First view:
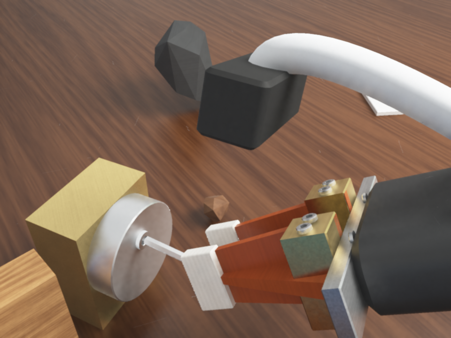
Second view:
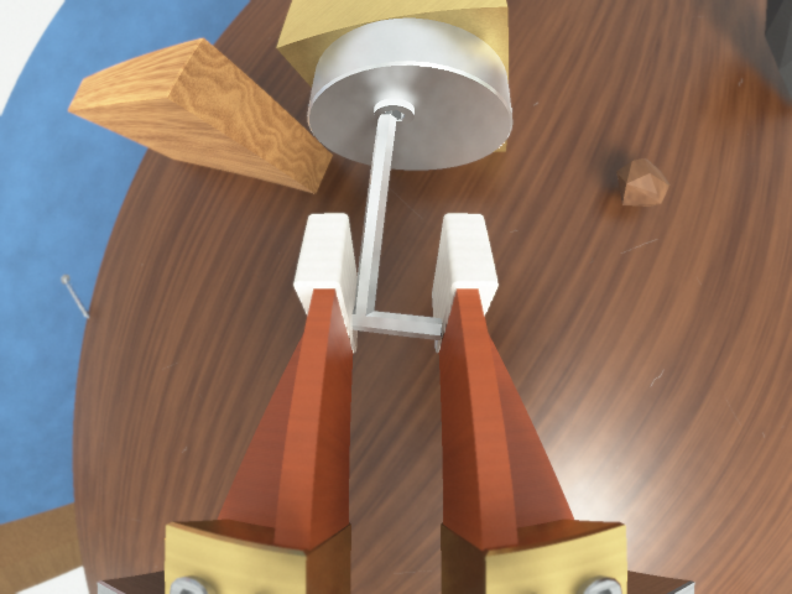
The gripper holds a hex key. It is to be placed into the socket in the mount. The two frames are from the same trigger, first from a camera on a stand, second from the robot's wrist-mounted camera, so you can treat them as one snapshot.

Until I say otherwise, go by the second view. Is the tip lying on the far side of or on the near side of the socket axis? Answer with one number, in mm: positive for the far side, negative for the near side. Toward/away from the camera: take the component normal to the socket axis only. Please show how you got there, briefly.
The second view: tip at [387, 117], socket at [394, 116]
The first view: tip at [146, 240], socket at [144, 240]
Let g be the gap along the axis, d the offset away from the second view's camera, and s the offset to the right in the second view
s ≈ -1.4 mm
In the second view it looks 0.5 mm out along the axis: 0.83 g + 0.55 d + 0.01 s = 0.5
In the first view it looks -0.6 mm across the axis (down is positive): 0.81 d - 0.59 s = -0.6
Solving: g = 1.8 mm, d = -1.8 mm
=> -1.8

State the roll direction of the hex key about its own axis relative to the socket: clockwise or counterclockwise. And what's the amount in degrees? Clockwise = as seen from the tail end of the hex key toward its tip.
Unclear from this view: probably between 14 deg clockwise and 16 deg counterclockwise. A closer look or another angle would help.

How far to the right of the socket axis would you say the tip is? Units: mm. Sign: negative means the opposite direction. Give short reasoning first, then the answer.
Tip at [387, 117], socket at [394, 116]
Gap along the axis ≈ 1.7 mm
Pushed straight in, it lands at [387, 111]
Its miss has a component of 6.4 px left
Scale that way ≈ 4.49 px/mm
Offset = 6.4 / 4.49 = 1.4 mm
=> -1.4

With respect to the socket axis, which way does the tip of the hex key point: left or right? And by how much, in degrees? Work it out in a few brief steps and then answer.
Tip at [387, 117]
30 mm back along its center line: [370, 249]
If it were straight, that would be at [380, 250]
The difference has a component of 10.0 px left
At about 5.12 px/mm, that's 10.0 / 5.12 = 2.0 mm
Its tail end leans asin(2.0 / 30) = 4° that way, so its tip points right
=> right, 4 deg
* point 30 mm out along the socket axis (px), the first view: [200, 262]
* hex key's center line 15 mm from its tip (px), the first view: [172, 252]
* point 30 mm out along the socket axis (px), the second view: [388, 243]
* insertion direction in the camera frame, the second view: [0.04, -1.00, 0.05]
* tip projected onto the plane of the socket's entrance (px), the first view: [143, 238]
